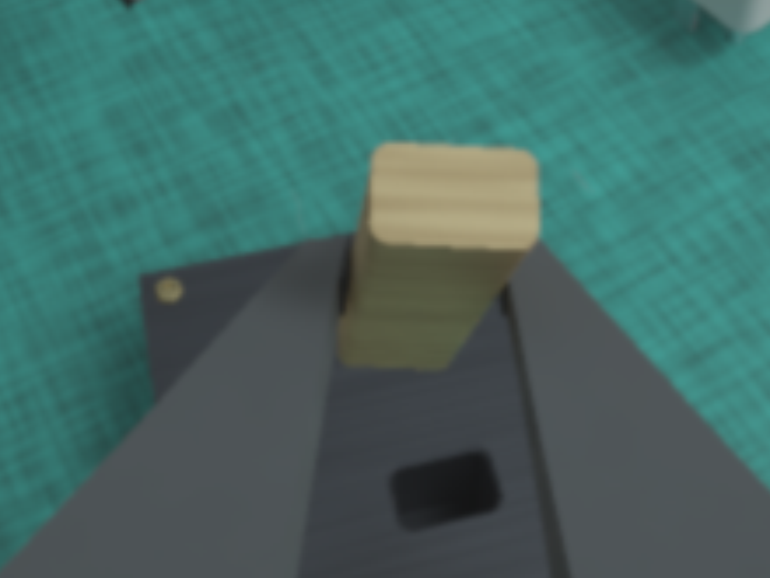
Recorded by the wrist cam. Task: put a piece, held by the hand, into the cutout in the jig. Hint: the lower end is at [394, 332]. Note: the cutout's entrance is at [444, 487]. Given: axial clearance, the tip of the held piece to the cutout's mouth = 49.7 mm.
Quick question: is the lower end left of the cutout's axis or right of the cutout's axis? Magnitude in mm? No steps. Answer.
9.4 mm left
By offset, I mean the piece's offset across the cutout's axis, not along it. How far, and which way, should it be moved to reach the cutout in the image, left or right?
9.4 mm right
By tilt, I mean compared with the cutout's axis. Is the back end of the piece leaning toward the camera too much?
Yes
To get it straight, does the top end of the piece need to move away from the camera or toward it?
Away
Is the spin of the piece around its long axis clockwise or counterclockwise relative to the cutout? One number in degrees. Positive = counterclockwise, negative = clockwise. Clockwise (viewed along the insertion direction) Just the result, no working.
-15
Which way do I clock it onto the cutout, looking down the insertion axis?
Counterclockwise
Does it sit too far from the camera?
Yes.
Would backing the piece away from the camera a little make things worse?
Yes
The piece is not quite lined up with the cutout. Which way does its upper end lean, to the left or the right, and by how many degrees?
To the right, 5°
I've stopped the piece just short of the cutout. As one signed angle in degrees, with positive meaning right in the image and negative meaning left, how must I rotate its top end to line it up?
-5°
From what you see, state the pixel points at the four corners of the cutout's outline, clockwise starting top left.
[387, 469], [484, 446], [502, 506], [402, 530]
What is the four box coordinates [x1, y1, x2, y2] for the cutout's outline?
[387, 446, 502, 530]
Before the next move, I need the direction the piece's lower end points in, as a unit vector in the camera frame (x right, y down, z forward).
[-0.10, 0.39, 0.91]
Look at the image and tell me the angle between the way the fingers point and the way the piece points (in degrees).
31
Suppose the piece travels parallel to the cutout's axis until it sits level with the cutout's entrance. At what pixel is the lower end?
[391, 475]
